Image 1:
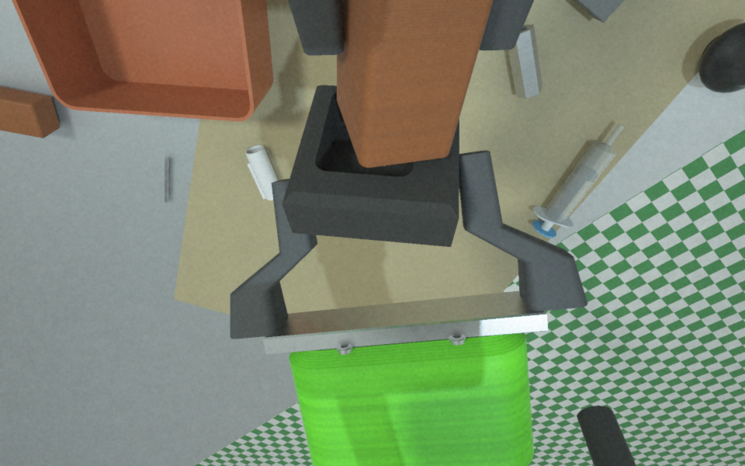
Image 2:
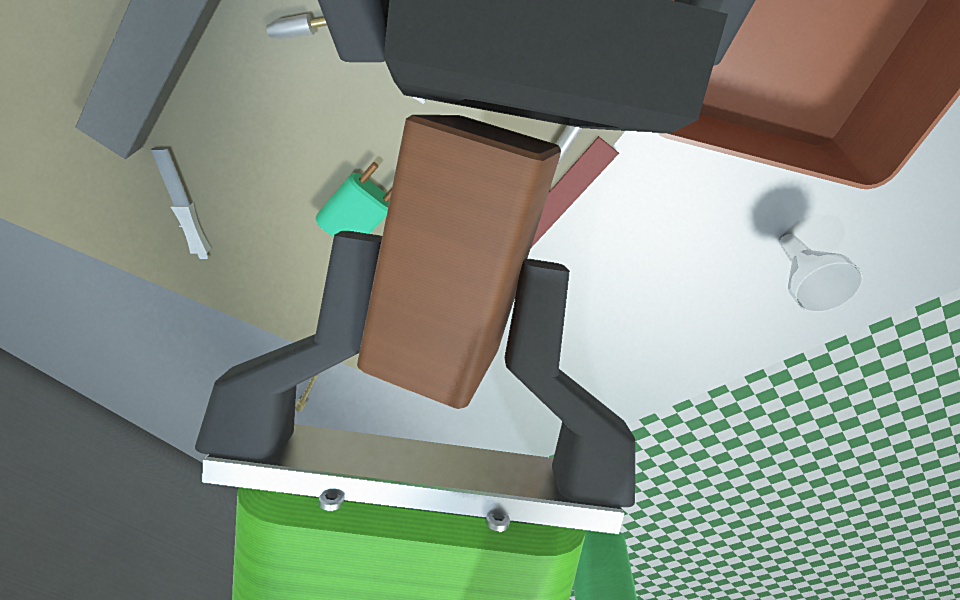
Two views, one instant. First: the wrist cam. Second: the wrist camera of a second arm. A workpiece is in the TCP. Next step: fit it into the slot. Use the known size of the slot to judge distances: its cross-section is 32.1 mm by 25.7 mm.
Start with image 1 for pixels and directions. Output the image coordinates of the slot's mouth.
[369, 129]
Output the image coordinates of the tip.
[389, 127]
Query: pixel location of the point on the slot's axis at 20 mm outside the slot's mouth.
[367, 66]
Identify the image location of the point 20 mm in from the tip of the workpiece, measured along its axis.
[399, 54]
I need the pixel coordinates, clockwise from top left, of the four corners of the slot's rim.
[333, 89], [419, 94], [412, 177], [312, 170]
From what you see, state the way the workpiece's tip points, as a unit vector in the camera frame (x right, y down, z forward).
[-0.07, 0.61, 0.79]
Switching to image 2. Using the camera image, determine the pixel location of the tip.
[493, 131]
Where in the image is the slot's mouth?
[526, 114]
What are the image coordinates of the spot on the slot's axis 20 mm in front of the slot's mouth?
[506, 221]
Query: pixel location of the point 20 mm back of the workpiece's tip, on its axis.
[466, 236]
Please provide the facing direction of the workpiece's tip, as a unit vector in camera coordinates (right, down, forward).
[0.26, -0.89, -0.38]
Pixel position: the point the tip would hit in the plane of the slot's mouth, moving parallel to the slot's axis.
[497, 108]
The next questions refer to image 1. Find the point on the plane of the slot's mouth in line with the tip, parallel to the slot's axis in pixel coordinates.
[389, 138]
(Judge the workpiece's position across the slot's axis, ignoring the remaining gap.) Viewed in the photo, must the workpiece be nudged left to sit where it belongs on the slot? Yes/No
Yes
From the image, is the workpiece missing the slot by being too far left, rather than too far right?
No
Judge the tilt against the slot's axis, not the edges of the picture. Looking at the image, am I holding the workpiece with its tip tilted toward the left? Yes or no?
Yes
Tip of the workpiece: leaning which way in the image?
Left
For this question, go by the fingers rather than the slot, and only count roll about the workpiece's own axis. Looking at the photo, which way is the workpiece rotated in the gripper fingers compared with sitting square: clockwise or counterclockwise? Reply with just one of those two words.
counterclockwise
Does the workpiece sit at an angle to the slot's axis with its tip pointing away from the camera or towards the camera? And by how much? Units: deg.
5° towards
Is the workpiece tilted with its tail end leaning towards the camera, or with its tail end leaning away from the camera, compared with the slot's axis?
away
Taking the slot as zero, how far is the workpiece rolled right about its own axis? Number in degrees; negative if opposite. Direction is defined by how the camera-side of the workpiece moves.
22
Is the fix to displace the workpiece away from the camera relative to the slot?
Yes
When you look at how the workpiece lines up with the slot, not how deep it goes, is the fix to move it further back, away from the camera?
Yes
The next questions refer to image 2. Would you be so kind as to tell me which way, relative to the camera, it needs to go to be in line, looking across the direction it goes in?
Away from the camera
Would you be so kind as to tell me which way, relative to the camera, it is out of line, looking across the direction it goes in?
Toward the camera
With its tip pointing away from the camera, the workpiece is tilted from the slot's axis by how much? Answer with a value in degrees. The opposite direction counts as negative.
-5
